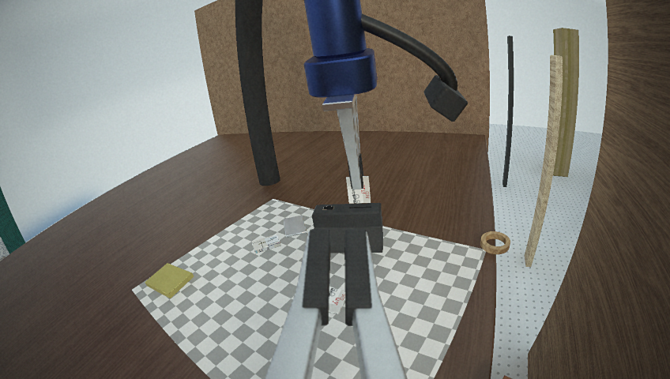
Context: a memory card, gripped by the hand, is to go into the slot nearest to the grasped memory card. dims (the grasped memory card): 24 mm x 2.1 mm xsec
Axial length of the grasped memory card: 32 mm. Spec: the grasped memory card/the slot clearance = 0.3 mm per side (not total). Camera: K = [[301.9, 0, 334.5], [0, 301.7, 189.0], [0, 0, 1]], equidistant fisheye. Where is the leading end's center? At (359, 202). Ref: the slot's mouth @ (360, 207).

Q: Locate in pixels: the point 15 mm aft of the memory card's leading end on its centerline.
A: (358, 190)
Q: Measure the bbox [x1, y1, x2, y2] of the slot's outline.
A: [349, 206, 371, 208]
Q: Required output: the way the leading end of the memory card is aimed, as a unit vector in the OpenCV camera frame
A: [0.13, 0.88, 0.46]
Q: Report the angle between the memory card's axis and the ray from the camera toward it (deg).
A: 60 deg
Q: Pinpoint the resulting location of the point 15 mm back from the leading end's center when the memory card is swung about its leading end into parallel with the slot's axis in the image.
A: (358, 190)
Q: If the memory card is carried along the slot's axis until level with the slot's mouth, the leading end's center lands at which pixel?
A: (360, 209)
